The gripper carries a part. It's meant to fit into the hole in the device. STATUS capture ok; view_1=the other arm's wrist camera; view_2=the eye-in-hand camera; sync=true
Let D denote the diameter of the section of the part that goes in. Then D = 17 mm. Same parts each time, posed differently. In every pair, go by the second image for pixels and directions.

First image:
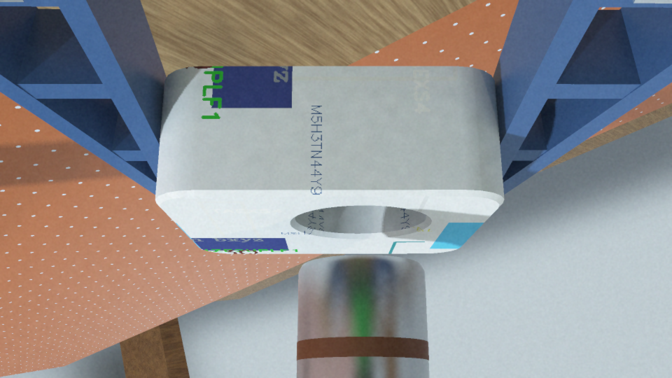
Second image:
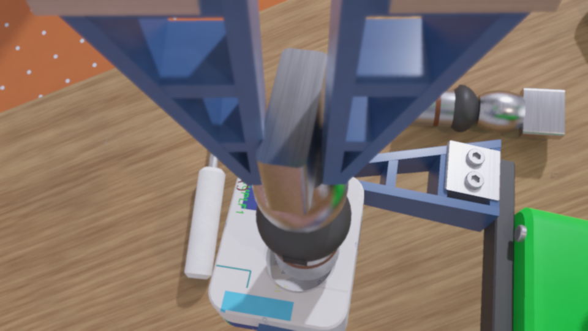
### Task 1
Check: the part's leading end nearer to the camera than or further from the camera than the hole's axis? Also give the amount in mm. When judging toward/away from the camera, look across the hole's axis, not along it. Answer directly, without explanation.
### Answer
0.7 mm nearer
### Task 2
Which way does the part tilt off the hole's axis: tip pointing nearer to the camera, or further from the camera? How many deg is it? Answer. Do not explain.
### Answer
0 degrees
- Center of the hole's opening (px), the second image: (299, 256)
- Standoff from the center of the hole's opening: 6.6 mm

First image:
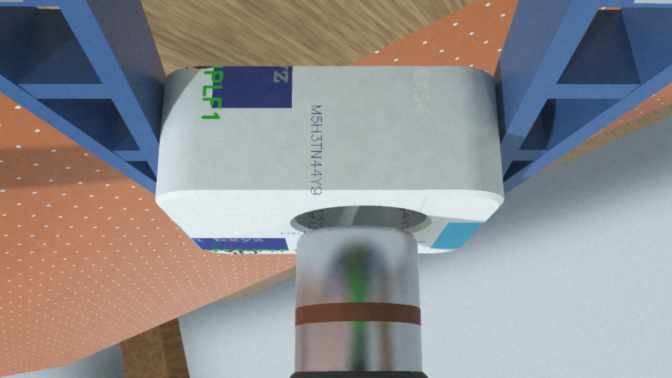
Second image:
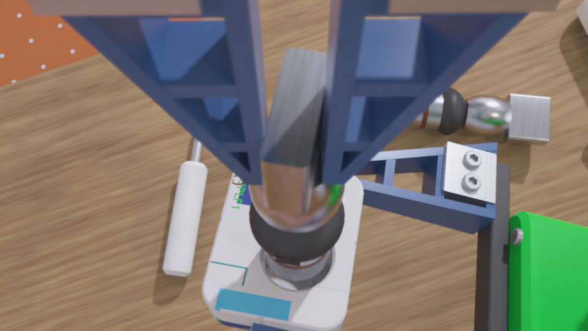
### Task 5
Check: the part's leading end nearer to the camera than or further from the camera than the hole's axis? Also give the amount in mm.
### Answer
0.6 mm further
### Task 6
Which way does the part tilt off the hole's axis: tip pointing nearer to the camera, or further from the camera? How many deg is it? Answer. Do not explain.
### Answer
0 degrees
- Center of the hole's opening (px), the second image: (297, 254)
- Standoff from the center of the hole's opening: 2.0 mm

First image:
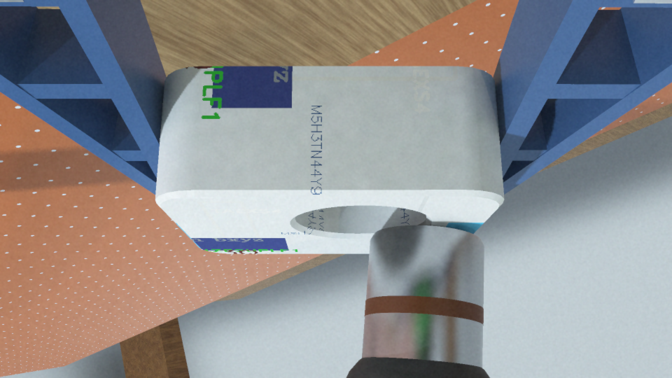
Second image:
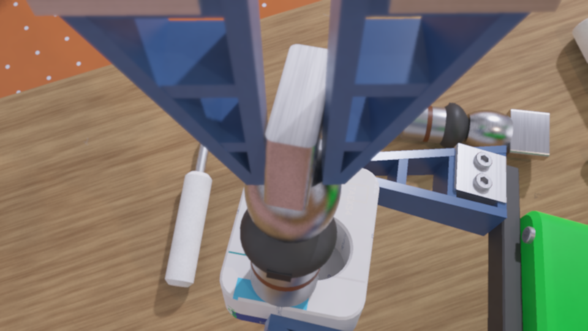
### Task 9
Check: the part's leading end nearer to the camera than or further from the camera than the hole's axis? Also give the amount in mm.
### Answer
9.5 mm nearer
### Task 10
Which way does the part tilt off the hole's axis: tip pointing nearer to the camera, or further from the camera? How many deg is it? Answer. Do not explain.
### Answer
5 degrees nearer
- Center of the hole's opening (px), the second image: (315, 245)
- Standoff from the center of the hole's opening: 0.9 mm

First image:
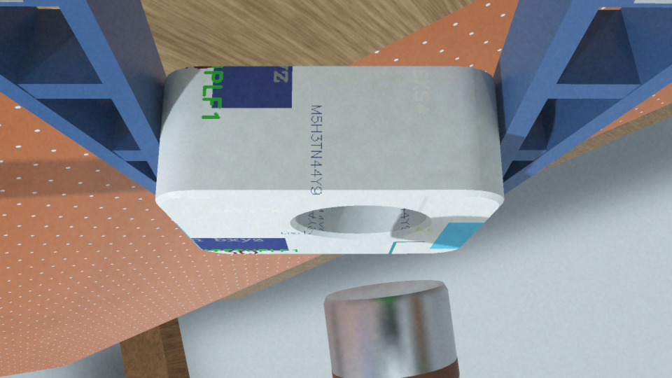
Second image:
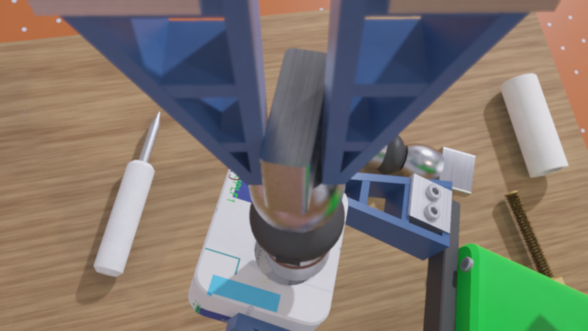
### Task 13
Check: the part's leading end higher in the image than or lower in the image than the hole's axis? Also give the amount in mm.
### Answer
3.2 mm lower
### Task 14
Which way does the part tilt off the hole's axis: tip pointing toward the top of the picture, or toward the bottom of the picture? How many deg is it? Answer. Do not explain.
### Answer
4 degrees up
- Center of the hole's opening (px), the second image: (287, 252)
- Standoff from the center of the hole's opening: 9.3 mm

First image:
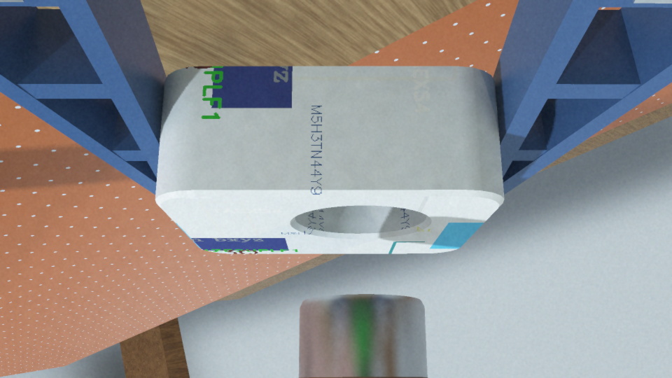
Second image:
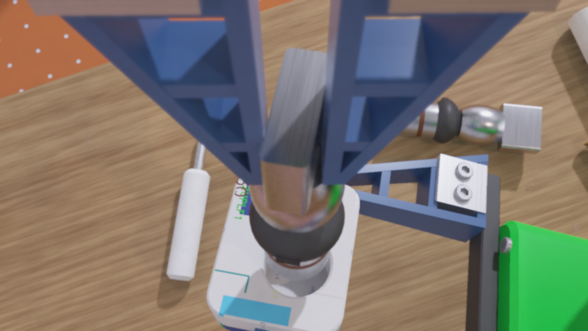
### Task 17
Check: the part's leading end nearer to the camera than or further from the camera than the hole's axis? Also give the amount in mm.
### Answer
0.0 mm
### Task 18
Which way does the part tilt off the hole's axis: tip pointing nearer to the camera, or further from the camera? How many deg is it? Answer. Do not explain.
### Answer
0 degrees
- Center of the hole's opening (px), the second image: (297, 263)
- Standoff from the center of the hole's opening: 10.9 mm

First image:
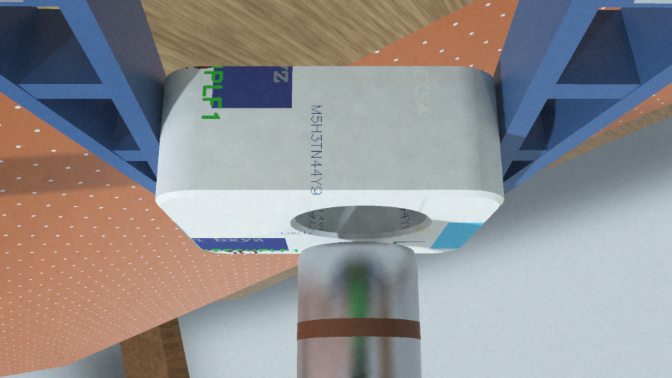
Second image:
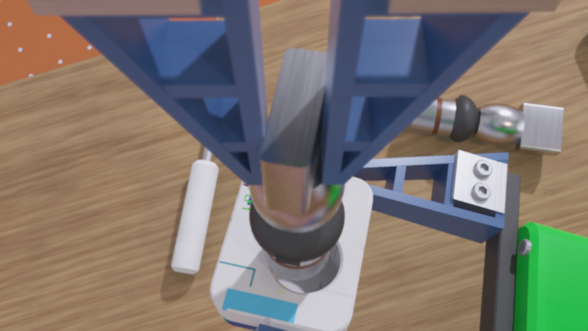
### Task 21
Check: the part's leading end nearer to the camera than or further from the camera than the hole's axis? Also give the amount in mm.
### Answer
0.9 mm further
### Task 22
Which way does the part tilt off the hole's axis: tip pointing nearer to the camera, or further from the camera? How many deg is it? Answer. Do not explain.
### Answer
0 degrees
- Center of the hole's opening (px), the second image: (305, 257)
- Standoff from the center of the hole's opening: 3.7 mm
